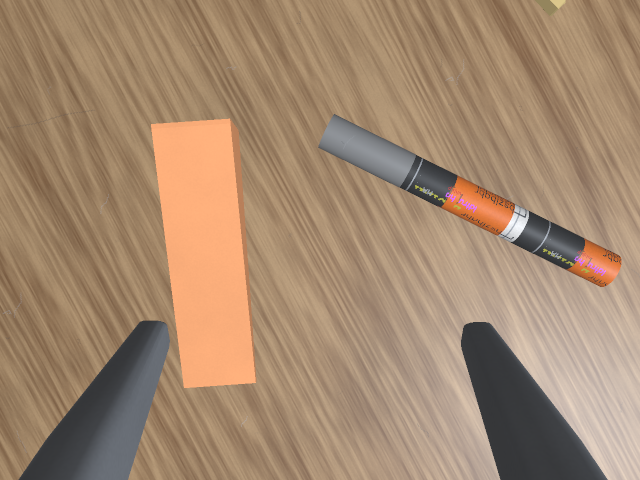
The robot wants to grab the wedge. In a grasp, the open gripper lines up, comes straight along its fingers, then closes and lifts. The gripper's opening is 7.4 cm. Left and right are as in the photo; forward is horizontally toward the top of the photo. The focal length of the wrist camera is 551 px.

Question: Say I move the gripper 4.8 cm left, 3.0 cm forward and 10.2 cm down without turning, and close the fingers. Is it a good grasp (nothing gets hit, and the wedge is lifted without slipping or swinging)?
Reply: Yes
